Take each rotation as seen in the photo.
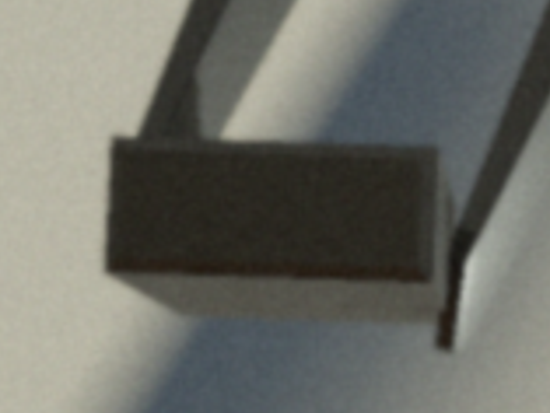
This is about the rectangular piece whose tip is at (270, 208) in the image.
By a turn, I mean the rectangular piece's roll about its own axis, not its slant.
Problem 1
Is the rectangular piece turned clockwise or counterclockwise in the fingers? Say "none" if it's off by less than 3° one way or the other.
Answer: Counterclockwise
